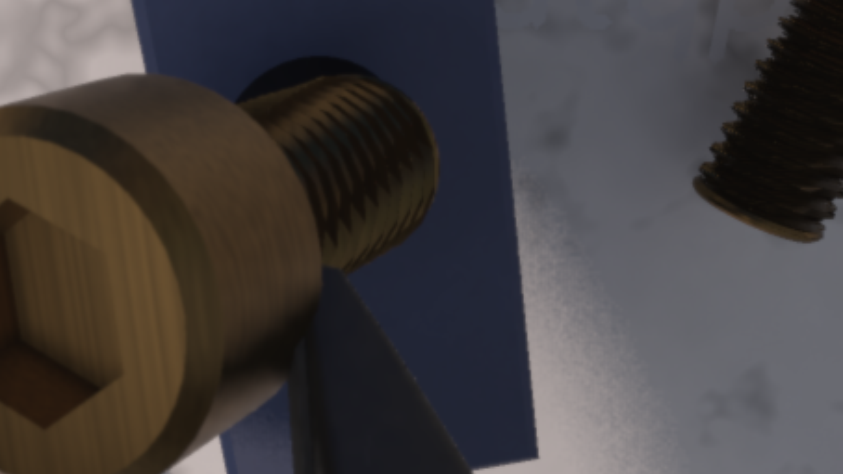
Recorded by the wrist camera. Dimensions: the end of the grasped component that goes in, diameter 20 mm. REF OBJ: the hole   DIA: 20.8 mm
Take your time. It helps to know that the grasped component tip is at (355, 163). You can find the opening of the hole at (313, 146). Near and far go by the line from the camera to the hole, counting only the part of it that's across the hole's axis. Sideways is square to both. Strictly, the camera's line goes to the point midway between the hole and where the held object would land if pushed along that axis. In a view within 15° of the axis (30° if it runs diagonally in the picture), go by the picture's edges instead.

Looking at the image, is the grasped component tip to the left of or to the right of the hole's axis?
Right
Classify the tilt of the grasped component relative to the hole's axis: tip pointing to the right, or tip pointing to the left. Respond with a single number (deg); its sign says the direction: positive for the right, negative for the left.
25
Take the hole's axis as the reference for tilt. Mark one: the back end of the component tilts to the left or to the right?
left
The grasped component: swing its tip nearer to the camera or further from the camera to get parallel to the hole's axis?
Nearer
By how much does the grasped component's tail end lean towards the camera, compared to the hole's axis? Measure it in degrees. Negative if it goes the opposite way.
21
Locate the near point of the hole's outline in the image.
(279, 64)
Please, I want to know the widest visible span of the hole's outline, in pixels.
189 px
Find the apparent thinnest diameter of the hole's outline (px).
173 px
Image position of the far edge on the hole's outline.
(345, 225)
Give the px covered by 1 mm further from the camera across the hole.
8.4
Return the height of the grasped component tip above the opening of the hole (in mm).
7.5 mm
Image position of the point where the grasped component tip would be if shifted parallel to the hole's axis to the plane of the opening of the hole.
(345, 140)
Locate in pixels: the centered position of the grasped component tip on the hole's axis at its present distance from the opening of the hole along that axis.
(321, 169)
